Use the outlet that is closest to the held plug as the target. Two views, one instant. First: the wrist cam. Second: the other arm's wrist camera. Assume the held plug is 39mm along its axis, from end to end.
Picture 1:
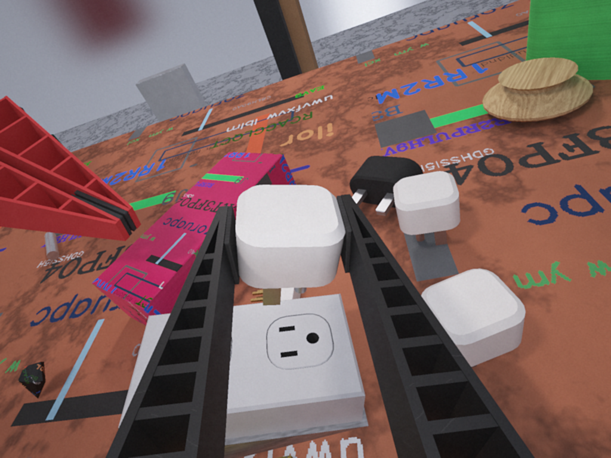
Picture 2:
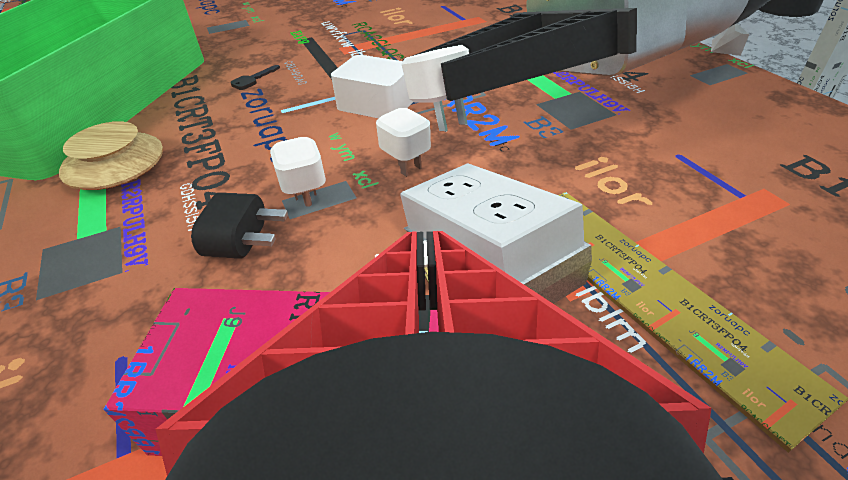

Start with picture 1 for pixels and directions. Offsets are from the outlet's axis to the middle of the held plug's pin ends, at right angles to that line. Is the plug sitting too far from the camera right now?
No
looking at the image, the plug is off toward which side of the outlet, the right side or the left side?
the left side
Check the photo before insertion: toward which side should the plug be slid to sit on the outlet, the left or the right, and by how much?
The right, 3.8 mm
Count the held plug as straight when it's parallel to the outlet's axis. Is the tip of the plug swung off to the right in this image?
No.
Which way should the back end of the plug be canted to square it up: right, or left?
It should be canted left.
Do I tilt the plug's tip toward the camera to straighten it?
Yes.
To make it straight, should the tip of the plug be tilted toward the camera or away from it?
The tip should be tilted 3° toward the camera.
